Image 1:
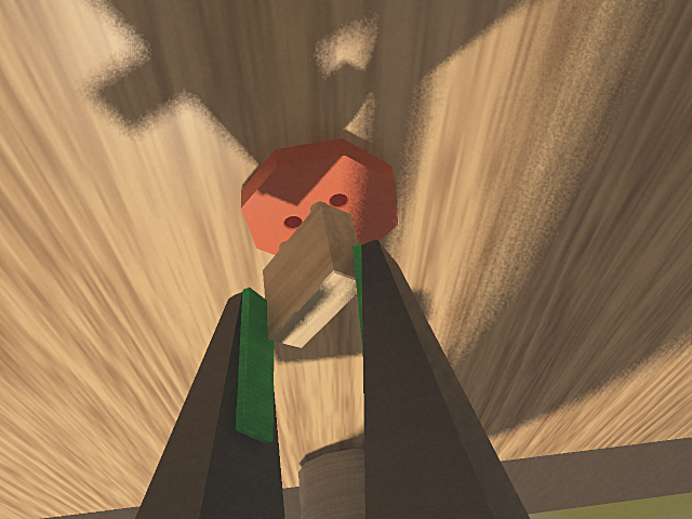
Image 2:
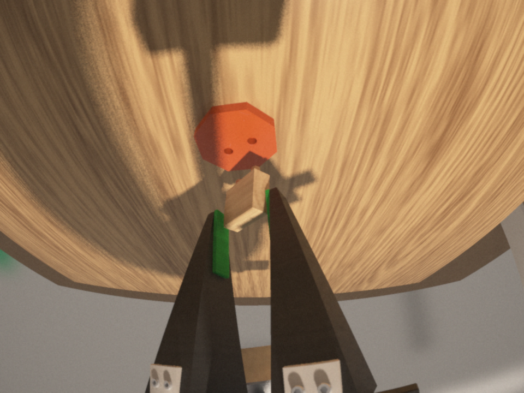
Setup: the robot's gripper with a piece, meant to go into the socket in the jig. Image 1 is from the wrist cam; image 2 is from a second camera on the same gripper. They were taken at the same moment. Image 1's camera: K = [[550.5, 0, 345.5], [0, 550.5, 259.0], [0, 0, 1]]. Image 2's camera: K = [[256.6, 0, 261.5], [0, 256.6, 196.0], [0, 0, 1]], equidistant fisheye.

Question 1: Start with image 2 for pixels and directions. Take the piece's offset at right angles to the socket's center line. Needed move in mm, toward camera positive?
9 mm
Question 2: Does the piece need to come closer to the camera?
Yes.
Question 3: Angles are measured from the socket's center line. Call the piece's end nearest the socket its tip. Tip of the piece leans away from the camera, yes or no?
No
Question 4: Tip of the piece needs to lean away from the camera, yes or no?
Yes
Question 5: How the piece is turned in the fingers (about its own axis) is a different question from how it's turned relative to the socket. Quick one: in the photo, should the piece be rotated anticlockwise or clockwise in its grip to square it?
It should be rotated clockwise in its grip.
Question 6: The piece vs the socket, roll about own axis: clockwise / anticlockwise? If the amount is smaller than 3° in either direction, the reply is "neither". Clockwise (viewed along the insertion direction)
Anticlockwise
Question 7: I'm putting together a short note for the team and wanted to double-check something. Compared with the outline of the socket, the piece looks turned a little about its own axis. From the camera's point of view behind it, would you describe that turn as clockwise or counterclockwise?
Counterclockwise
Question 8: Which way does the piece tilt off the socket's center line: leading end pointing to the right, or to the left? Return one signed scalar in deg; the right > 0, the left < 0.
2
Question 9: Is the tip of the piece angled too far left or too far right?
Too far right
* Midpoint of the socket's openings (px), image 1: [315, 212]
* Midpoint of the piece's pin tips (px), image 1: [302, 226]
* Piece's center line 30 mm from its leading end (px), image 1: [316, 312]
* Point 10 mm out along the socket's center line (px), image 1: [318, 236]
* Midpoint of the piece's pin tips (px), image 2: [247, 174]
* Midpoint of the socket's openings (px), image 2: [239, 146]
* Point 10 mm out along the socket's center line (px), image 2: [239, 158]
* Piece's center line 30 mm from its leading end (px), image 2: [244, 221]
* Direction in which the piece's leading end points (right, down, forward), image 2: [0.03, -0.85, 0.52]
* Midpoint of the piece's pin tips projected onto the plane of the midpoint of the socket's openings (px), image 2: [248, 157]
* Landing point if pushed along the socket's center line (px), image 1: [299, 191]
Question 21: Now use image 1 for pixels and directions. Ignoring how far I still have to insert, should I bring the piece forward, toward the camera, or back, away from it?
I should bring it back.
